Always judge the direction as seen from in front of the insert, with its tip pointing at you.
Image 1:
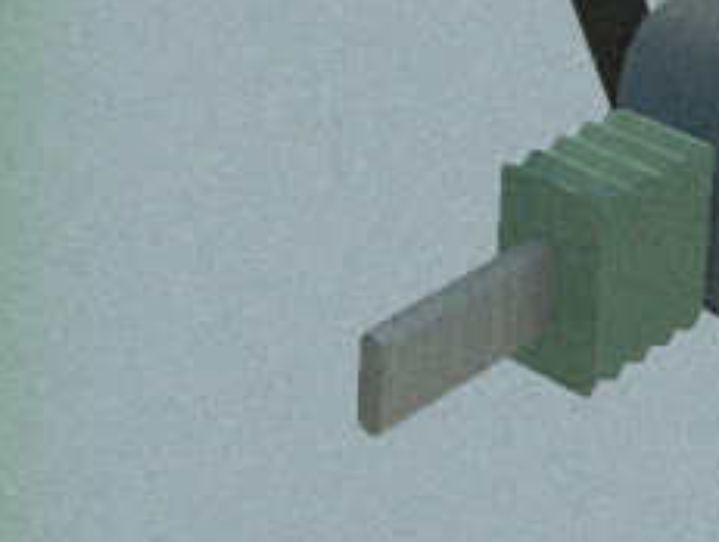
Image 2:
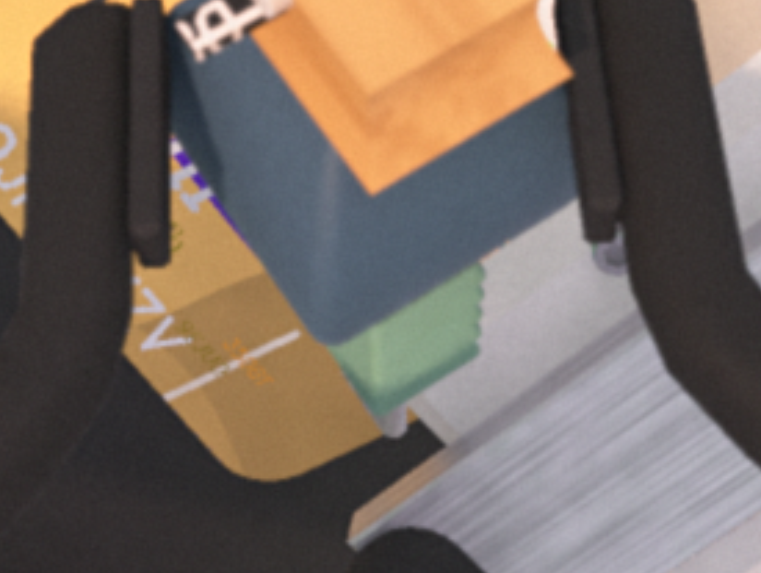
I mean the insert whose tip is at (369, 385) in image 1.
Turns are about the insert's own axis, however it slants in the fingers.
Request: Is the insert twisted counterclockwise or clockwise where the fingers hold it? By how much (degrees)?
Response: Clockwise, 30°
